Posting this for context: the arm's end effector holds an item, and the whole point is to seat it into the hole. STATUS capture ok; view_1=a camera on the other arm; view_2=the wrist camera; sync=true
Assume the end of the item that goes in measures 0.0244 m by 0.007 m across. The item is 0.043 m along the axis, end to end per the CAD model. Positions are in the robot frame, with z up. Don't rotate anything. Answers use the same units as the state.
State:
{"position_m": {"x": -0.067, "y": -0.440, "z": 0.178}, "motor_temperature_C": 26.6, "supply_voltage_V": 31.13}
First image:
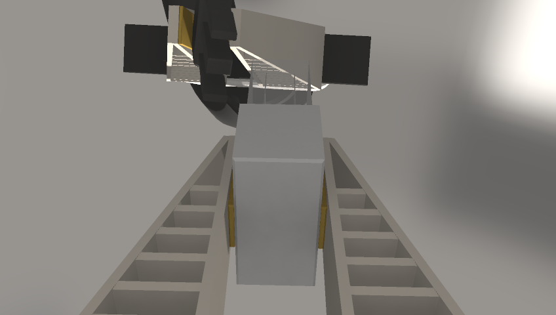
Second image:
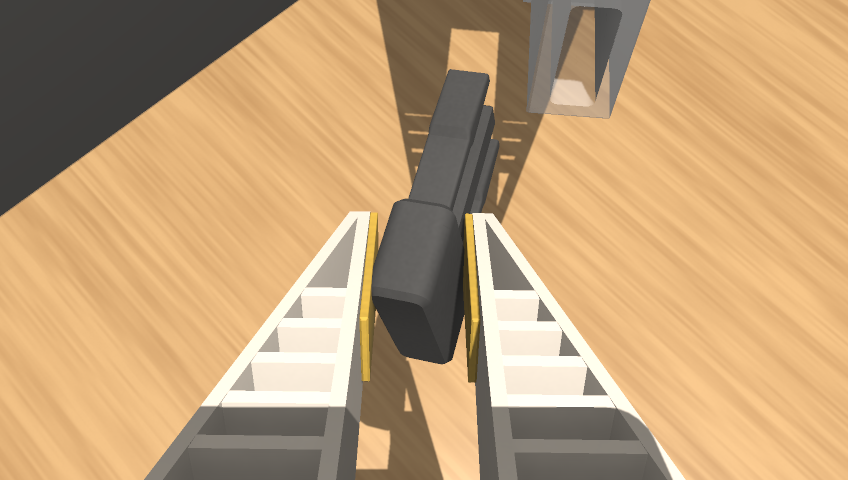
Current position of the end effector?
{"x": -0.067, "y": -0.440, "z": 0.178}

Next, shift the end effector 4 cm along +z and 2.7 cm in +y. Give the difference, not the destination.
{"x": 0.000, "y": 0.027, "z": 0.040}

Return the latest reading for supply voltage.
31.13 V
